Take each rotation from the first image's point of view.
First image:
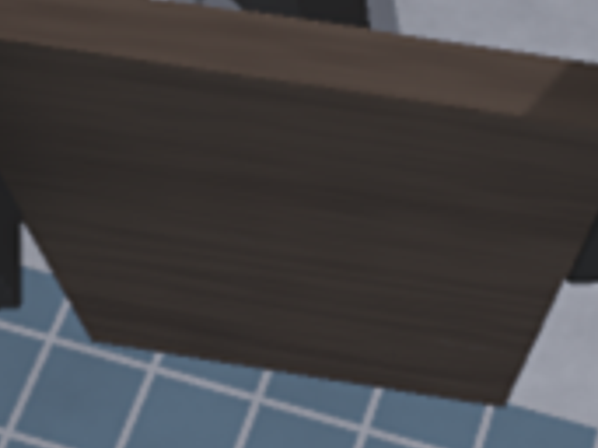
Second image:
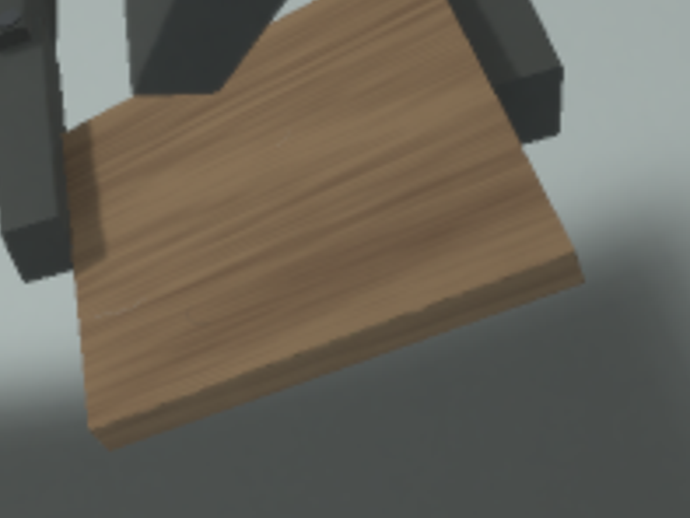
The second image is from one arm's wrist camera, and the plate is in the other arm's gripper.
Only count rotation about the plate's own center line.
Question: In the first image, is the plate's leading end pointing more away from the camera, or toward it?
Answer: away
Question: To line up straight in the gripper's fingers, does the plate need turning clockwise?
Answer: no
